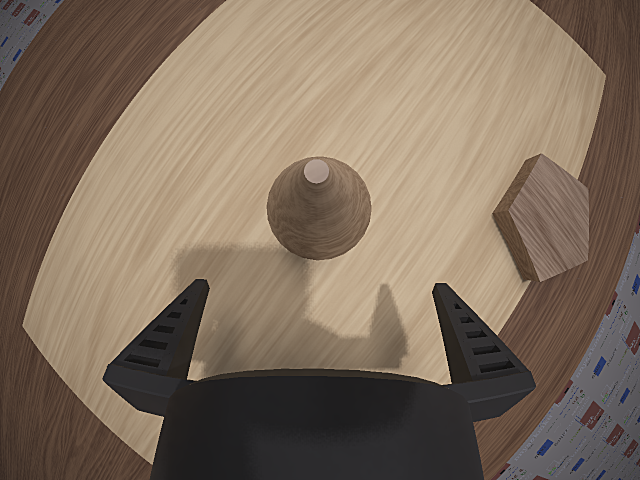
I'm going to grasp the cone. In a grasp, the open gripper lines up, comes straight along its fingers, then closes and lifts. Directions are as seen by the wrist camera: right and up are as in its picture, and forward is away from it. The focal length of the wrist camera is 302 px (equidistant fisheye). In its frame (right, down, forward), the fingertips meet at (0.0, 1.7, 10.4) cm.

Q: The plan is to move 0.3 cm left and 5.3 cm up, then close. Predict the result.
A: It's held firmly, and lifts cleanly.

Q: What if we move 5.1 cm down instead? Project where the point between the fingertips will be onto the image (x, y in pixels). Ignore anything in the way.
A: (320, 414)

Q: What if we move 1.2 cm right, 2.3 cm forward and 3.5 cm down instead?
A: (346, 355)
